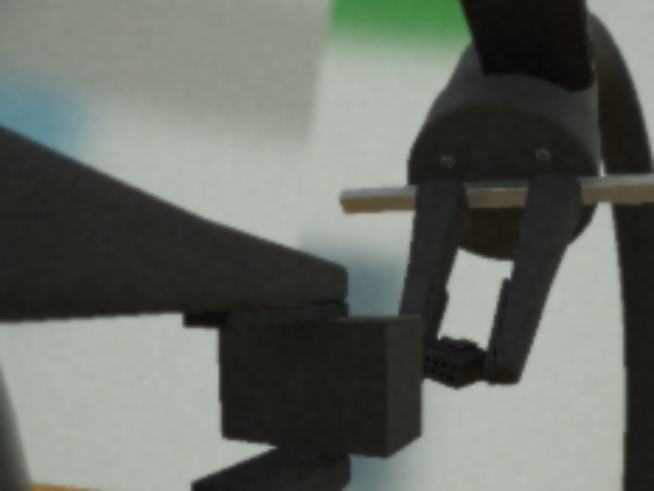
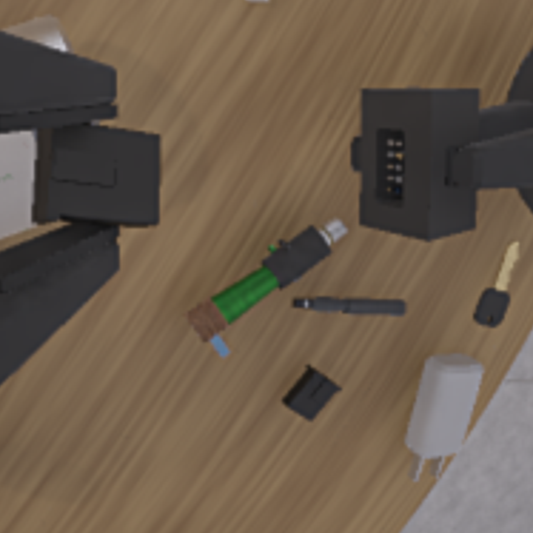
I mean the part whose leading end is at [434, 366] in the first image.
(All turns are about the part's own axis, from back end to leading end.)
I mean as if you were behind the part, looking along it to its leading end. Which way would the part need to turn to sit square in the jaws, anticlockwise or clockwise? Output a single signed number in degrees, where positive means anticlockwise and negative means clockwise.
-16.1
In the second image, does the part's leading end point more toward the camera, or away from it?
Away
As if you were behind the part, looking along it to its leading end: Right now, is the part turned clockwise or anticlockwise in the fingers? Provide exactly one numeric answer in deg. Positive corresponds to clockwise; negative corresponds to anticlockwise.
-16.1
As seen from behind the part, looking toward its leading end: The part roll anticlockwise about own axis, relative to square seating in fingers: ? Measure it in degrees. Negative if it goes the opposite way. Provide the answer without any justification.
16.1
